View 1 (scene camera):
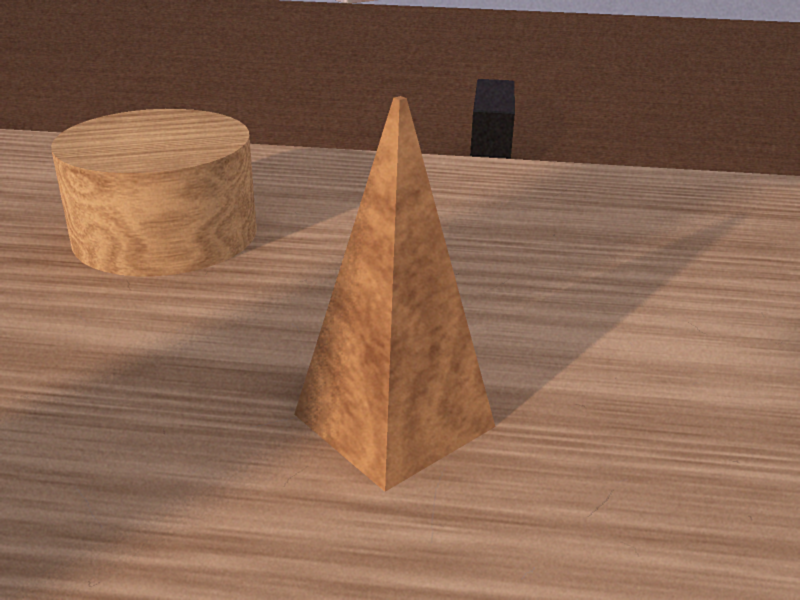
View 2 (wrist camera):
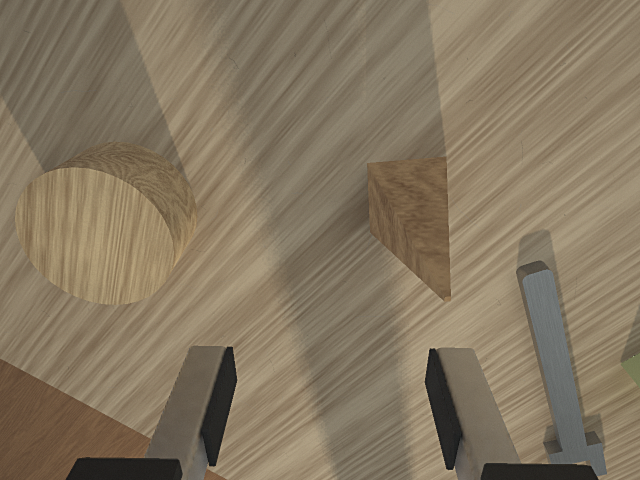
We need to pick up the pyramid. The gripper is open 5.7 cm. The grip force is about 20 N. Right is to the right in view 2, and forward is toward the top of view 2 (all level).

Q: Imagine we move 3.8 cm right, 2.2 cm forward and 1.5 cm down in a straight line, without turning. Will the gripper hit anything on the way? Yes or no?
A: No
